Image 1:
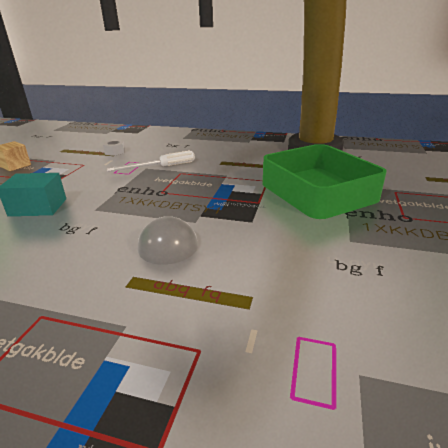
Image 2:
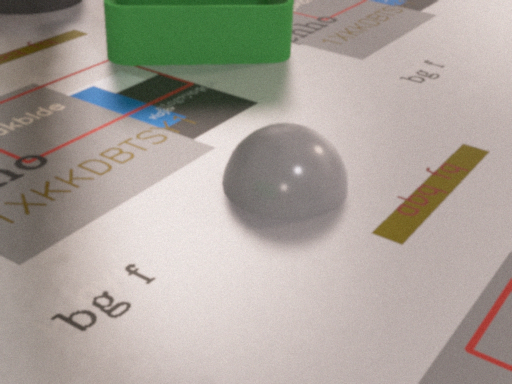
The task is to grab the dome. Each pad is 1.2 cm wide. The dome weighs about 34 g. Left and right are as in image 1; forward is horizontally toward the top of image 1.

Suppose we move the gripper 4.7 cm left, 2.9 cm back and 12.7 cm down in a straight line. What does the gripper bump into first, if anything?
Nothing
